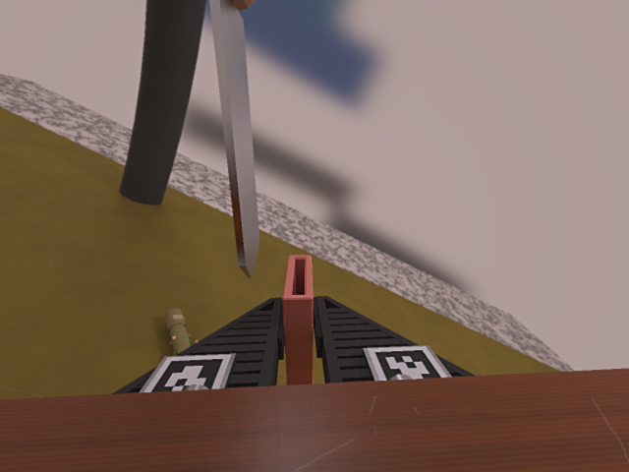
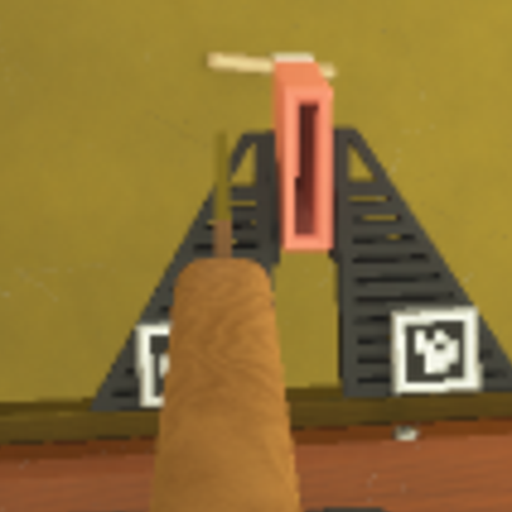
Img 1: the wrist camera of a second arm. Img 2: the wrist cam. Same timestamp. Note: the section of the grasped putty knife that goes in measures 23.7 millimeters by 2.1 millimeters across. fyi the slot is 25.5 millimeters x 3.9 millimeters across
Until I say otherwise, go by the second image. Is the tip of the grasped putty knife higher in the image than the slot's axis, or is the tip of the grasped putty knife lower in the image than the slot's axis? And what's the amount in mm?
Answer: lower, 2 mm

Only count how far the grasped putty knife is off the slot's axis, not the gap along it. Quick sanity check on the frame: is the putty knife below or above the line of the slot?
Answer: Below

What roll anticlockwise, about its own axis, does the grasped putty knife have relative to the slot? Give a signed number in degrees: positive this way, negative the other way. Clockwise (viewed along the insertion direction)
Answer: 0

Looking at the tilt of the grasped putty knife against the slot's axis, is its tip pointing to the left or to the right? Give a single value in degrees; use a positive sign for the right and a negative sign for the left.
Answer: 0
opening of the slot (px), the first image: (299, 273)
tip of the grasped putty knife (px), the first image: (252, 271)
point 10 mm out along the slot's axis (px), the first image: (298, 246)
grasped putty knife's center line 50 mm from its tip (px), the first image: (237, 104)
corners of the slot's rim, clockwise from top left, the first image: (295, 257), (305, 257), (304, 293), (291, 293)
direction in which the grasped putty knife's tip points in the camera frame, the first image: [0.00, 0.93, 0.36]
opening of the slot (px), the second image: (306, 170)
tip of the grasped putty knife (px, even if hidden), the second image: (222, 188)
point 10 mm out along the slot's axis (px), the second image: (310, 182)
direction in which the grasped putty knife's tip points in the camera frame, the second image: [-0.08, -0.24, 0.97]
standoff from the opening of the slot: 2 mm
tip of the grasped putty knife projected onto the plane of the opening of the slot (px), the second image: (222, 185)
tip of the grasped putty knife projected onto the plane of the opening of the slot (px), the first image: (252, 277)
